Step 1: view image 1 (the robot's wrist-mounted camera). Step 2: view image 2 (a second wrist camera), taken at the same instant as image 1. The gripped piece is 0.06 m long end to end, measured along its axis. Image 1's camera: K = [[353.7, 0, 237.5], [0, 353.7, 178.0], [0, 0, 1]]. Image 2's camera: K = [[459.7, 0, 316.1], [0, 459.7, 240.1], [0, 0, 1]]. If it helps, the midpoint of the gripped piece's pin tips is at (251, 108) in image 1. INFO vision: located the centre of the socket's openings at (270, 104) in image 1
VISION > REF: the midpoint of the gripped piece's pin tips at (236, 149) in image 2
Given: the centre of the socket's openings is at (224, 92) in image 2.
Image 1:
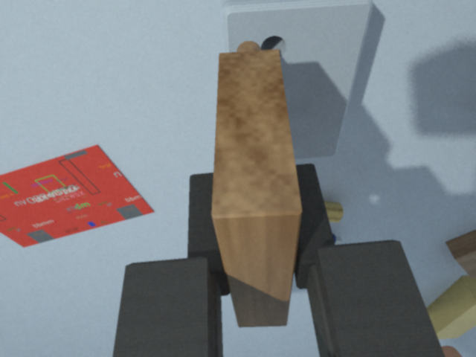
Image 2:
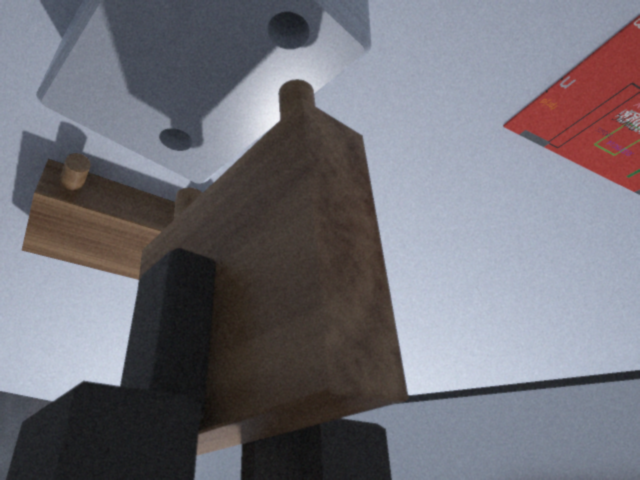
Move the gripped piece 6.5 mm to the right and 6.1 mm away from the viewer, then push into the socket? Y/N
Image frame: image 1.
No. Tilt the gripped piece's back end 5 degrees to the right and 3 degrees toward the viewer, pivoting on its leading end. Twist it 3 degrees clockwise, as seen from its back end. Then make that move, and guide it straight in.
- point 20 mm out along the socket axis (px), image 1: (280, 142)
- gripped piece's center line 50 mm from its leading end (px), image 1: (258, 248)
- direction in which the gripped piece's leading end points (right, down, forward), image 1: [-0.01, -0.78, 0.62]
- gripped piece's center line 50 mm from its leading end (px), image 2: (235, 375)
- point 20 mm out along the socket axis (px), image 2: (212, 164)
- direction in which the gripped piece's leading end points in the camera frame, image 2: [-0.08, -0.86, 0.50]
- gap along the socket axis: 8.2 mm
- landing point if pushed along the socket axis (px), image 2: (240, 122)
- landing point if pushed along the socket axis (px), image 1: (249, 94)

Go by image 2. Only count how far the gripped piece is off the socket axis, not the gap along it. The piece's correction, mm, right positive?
-4.3 mm

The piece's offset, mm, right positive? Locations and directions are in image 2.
4.3 mm
